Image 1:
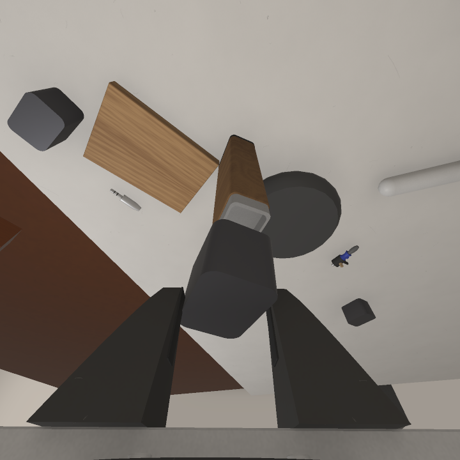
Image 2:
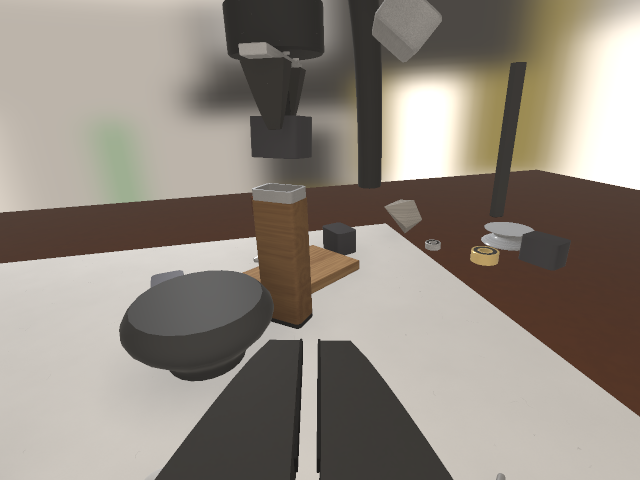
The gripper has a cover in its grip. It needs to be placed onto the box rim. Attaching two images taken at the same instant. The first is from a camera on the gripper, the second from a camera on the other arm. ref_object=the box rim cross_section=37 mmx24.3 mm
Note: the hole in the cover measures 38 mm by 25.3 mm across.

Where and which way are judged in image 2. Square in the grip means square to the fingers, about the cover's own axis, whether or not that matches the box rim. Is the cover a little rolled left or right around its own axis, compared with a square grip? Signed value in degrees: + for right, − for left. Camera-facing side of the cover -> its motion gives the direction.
-21.9
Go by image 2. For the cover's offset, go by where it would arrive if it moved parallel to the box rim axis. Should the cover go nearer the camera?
Yes
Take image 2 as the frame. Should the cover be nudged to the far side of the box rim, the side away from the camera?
No
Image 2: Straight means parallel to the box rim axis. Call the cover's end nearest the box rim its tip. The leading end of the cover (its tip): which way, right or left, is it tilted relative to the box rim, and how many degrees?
Left, 2.9°
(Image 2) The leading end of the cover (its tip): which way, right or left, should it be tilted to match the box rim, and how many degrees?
Right, 2.9°
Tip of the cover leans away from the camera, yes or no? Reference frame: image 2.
No
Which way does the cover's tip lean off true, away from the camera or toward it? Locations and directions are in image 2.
Toward
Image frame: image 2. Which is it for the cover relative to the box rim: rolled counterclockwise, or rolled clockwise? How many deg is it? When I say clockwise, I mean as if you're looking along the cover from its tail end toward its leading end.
clockwise, 0.6 degrees
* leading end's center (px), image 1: [229, 256]
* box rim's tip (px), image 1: [239, 231]
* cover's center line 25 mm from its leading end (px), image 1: [224, 300]
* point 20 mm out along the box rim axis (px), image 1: [240, 256]
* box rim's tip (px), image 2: [278, 187]
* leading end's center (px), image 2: [281, 157]
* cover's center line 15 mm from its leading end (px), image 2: [281, 136]
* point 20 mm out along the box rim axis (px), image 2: [276, 161]
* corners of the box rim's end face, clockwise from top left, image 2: [250, 189], [268, 182], [307, 186], [290, 192]
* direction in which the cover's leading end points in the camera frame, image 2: [-0.01, 0.96, 0.29]
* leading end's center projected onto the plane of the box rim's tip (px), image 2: [283, 185]
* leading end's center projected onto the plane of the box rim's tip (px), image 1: [229, 227]
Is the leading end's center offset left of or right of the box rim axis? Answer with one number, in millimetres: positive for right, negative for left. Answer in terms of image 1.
-5.7
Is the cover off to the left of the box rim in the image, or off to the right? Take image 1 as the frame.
It's off to the left.
